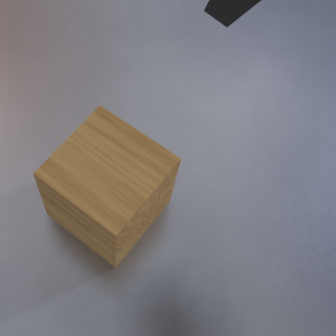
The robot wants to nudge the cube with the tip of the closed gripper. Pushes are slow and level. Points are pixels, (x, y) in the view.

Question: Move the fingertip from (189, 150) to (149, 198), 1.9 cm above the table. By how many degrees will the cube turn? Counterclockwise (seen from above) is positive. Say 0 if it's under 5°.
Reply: -31
